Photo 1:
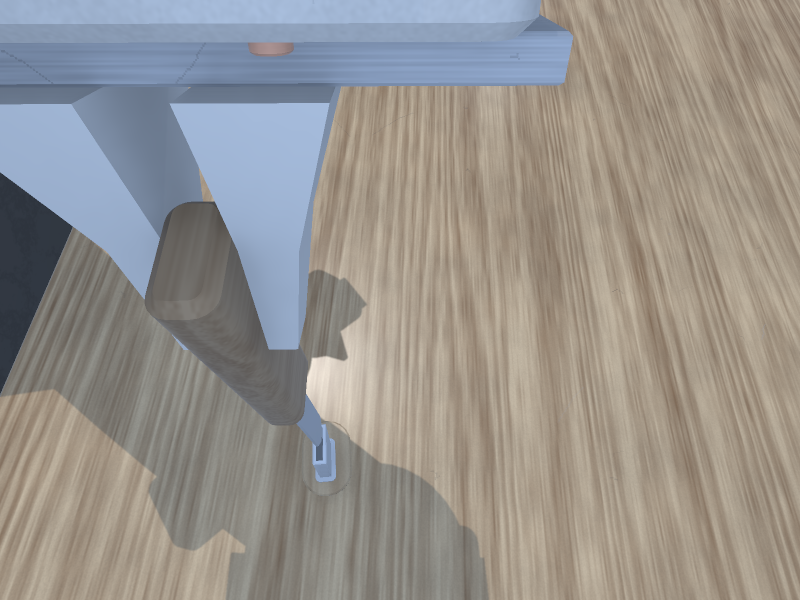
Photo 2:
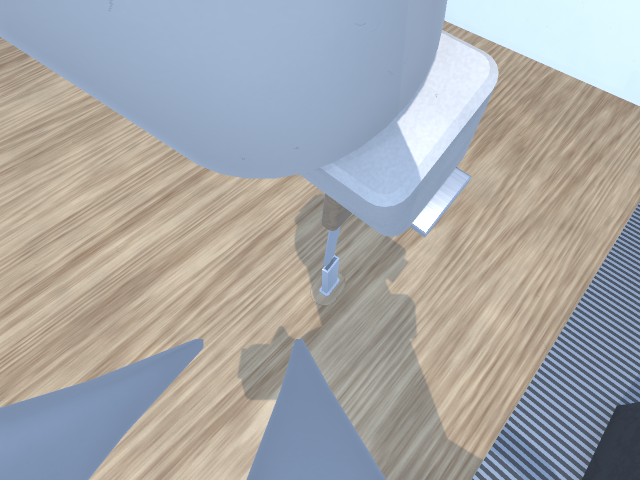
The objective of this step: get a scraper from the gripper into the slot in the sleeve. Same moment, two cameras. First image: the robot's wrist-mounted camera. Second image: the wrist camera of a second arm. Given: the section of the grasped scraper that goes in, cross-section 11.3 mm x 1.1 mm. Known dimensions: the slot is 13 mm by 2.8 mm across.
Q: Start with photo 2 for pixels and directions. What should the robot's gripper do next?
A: Swing the scraper's top 4 degrees to the left and 2 degrees away from the viewer, pivoting on its tip. Roll it 5 degrees anticlockwise, as seen from its top. Move the scraper 2.4 mm to the right and 2.0 mm away from the viewer. Then push it straight in.
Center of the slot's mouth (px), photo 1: (319, 443)
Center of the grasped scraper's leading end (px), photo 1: (321, 435)
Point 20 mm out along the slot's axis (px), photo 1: (315, 433)
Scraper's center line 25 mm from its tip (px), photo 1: (311, 421)
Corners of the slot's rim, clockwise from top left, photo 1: (315, 427), (322, 427), (323, 460), (316, 460)
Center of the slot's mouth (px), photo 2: (330, 263)
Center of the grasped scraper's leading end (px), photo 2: (327, 264)
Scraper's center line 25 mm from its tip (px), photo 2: (330, 249)
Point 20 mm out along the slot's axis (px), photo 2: (331, 250)
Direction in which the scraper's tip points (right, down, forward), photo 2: [-0.06, 0.48, 0.88]
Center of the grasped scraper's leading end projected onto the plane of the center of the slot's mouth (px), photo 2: (327, 265)
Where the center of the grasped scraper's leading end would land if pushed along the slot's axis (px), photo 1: (321, 436)
